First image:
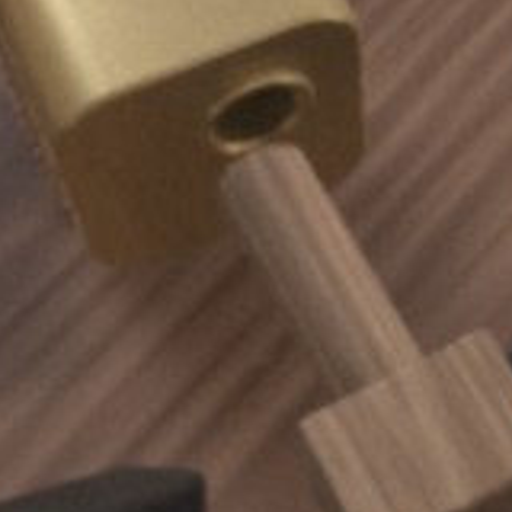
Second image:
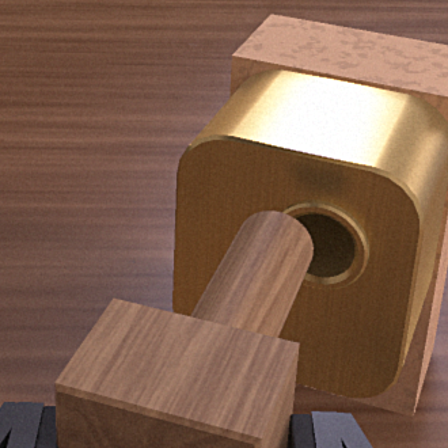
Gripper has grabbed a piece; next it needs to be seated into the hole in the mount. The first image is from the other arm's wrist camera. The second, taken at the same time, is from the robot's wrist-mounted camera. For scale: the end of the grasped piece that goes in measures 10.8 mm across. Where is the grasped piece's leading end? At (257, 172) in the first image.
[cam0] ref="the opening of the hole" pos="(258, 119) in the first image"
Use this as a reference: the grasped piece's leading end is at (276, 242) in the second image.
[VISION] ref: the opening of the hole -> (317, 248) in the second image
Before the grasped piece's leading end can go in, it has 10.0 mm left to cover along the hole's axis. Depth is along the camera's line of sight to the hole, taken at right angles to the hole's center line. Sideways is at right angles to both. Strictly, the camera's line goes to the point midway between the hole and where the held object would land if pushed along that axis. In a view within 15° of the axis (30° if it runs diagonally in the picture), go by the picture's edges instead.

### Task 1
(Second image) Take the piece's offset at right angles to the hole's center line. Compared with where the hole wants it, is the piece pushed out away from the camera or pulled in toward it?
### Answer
Pulled in
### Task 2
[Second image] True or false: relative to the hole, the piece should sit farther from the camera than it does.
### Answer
True
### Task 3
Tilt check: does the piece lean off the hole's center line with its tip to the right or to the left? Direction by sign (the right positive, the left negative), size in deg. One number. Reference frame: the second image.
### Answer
-2
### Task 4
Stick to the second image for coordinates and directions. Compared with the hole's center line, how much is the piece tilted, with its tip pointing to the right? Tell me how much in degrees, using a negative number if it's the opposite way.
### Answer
-2
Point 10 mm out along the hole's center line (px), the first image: (291, 185)
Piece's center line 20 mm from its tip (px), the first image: (338, 313)
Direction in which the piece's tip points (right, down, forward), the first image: [-0.49, -0.77, 0.42]
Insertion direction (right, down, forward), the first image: [-0.45, -0.78, 0.43]
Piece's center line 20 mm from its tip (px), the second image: (234, 326)
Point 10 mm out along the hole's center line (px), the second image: (298, 284)
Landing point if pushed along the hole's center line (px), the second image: (297, 207)
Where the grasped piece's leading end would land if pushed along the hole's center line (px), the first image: (223, 104)
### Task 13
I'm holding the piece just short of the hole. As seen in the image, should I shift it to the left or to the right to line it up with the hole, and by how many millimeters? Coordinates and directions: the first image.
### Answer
To the right, 2.8 mm
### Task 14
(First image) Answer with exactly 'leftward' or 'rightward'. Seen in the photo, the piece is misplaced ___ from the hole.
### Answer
leftward
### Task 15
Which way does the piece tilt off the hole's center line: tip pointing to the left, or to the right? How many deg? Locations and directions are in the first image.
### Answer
3 deg left
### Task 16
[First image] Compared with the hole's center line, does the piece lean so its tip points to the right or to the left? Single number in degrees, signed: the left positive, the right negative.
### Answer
3
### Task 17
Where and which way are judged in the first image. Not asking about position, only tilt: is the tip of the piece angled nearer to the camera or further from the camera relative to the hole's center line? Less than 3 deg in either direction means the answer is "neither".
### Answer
neither
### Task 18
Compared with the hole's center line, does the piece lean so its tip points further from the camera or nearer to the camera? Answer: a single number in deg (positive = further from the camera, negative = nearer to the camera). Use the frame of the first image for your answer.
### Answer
0
